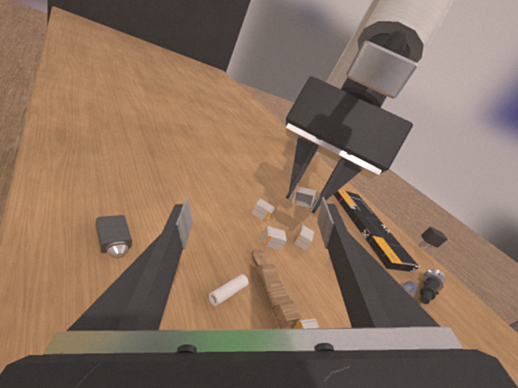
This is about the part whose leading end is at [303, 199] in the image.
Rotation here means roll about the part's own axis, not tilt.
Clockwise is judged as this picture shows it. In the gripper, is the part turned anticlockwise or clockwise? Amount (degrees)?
anticlockwise, 16 deg
